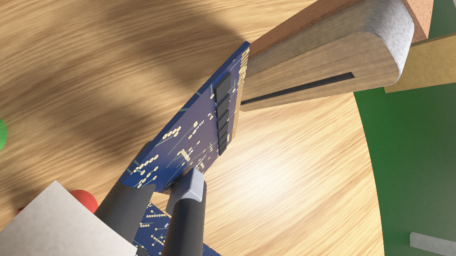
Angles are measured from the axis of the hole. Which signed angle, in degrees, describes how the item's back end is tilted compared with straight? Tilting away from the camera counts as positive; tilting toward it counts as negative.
+2.3°

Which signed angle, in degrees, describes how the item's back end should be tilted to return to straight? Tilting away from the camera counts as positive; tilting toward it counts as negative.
-2.3°

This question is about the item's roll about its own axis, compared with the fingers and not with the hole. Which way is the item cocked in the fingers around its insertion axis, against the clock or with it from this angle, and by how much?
Against the clock, 23.9°

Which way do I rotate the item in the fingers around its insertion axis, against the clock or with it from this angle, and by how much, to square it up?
With the clock, 23.9°

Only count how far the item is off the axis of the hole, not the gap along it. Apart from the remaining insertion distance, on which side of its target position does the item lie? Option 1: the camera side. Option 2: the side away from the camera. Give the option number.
1

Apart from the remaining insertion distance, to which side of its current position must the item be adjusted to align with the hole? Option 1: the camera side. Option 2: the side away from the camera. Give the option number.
2

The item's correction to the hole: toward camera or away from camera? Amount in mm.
Away from camera, 6.7 mm.

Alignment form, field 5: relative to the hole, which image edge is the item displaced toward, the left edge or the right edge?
Left edge

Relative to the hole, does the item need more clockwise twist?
Yes.

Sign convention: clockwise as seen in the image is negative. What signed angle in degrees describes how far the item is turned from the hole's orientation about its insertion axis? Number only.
26.6

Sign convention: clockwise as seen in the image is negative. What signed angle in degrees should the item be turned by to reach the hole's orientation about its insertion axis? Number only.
-26.6
